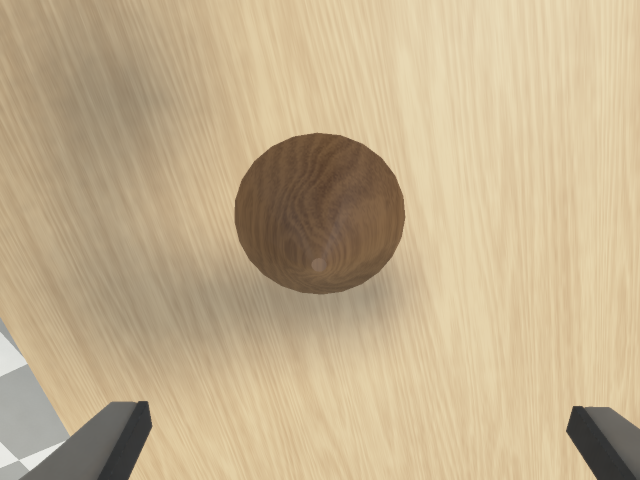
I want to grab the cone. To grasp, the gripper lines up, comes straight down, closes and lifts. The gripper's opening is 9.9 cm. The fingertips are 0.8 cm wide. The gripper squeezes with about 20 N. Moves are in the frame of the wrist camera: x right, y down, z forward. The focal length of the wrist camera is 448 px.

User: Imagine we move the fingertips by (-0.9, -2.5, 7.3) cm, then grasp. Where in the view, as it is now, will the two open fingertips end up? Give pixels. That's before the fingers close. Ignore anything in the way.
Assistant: (196, 281) and (443, 283)

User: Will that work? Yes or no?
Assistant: No
